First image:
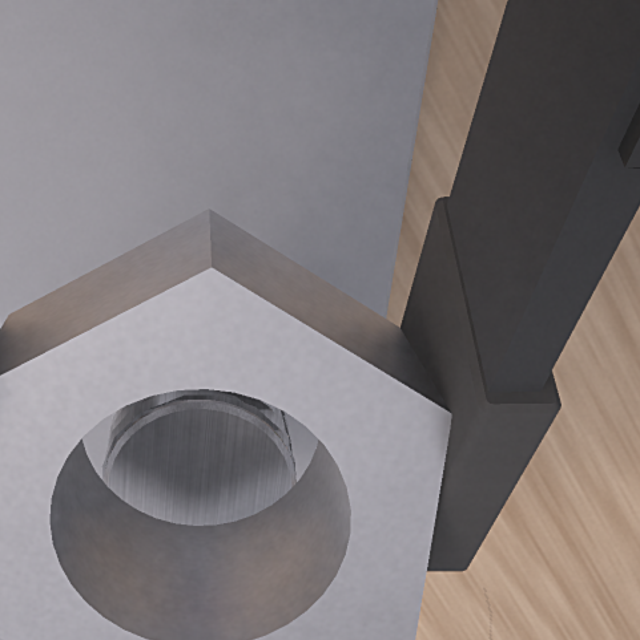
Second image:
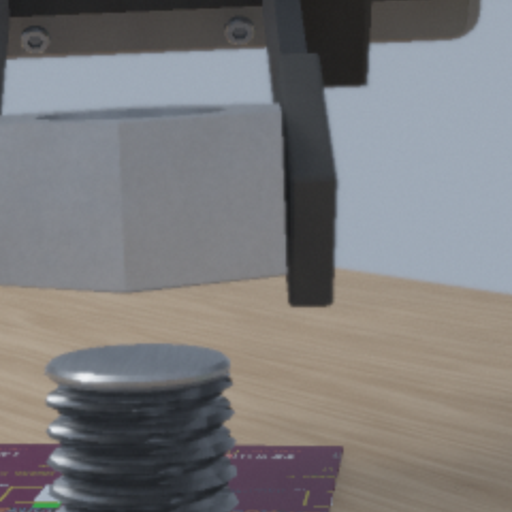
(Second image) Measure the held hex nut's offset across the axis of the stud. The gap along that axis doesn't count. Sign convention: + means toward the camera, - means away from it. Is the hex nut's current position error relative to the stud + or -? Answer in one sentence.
The error is -.
